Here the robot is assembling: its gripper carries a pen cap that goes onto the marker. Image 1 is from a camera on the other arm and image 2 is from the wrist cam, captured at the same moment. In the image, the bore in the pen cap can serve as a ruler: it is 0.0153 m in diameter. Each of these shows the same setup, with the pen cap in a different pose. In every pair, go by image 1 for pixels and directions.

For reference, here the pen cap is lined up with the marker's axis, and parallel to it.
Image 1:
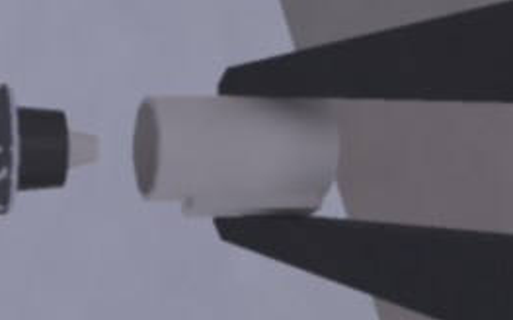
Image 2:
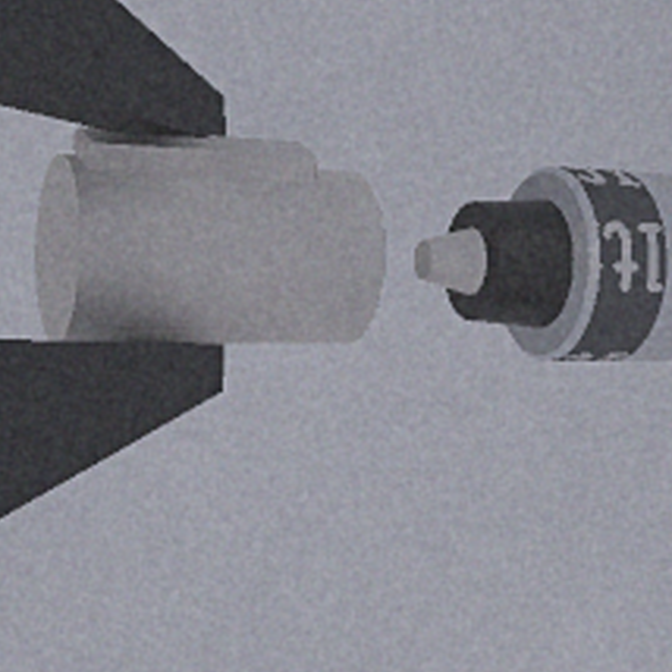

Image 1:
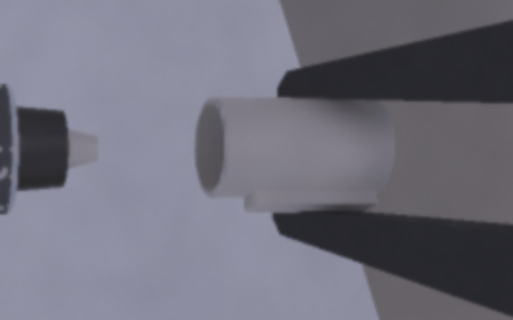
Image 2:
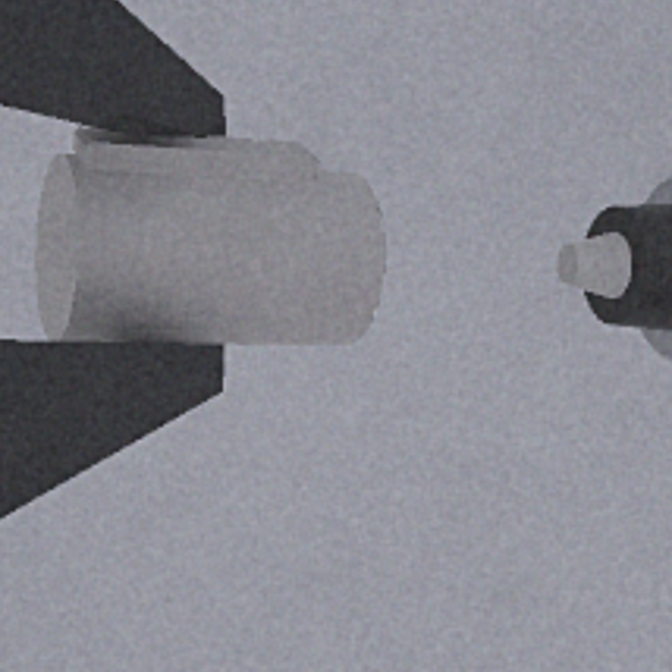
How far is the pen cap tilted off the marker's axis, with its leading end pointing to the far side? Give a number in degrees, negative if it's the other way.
-0.5

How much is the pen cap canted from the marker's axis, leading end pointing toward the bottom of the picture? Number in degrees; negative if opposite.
-0.3

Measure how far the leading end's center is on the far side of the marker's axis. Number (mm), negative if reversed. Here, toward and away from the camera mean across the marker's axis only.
7

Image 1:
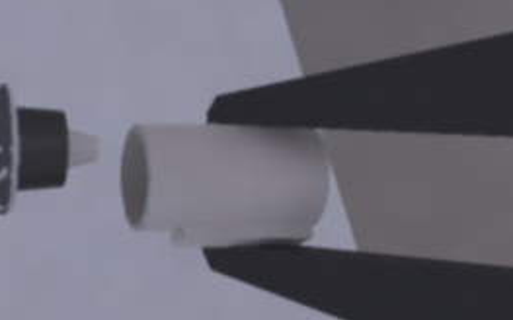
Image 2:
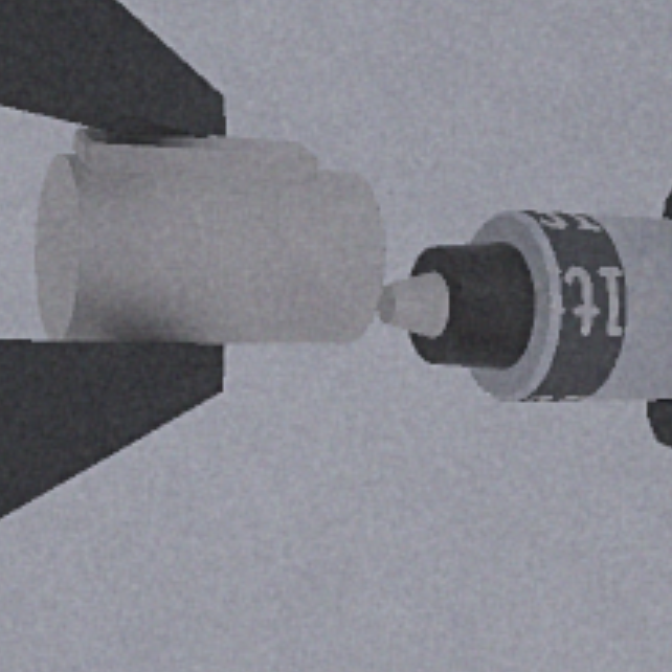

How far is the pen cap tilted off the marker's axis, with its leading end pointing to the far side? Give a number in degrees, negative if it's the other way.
-2.1

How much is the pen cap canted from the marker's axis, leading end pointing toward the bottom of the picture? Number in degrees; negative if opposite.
0.2

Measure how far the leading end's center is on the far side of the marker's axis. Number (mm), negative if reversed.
-3
